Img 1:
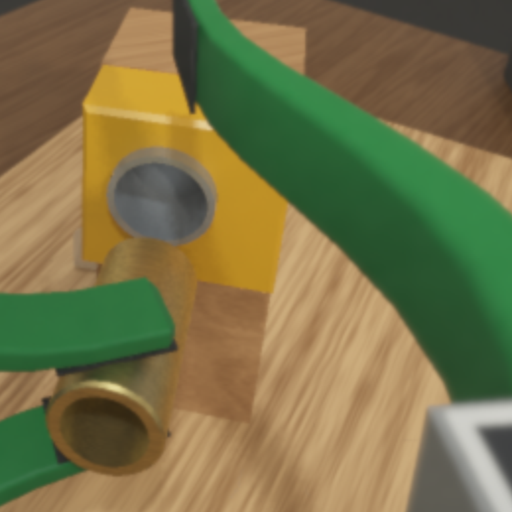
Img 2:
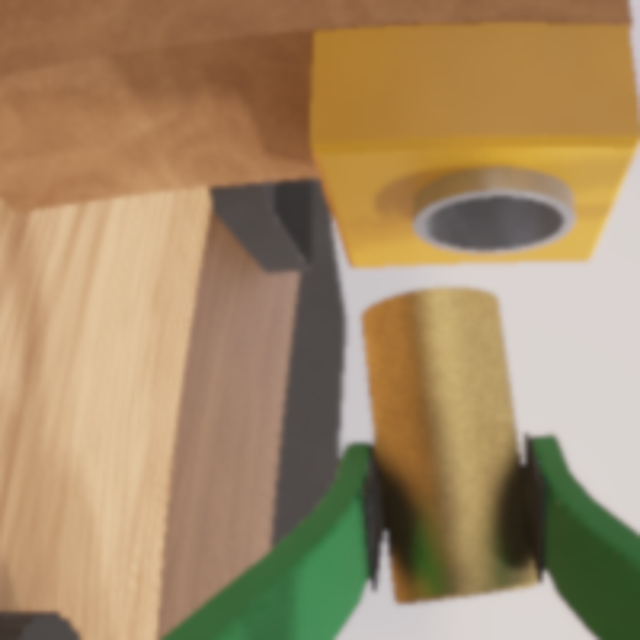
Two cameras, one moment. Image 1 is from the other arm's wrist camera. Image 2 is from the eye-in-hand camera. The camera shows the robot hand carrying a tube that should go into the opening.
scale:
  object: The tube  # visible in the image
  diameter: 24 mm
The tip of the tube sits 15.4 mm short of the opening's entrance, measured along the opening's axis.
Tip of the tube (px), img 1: (149, 277)
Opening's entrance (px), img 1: (160, 202)
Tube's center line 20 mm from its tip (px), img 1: (133, 332)
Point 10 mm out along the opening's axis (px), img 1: (153, 226)
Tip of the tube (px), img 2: (430, 310)
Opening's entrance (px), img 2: (494, 225)
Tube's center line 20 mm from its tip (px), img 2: (444, 424)
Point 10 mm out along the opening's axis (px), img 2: (496, 277)
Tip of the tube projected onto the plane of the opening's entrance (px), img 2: (427, 228)
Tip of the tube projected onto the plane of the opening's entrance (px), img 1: (159, 238)
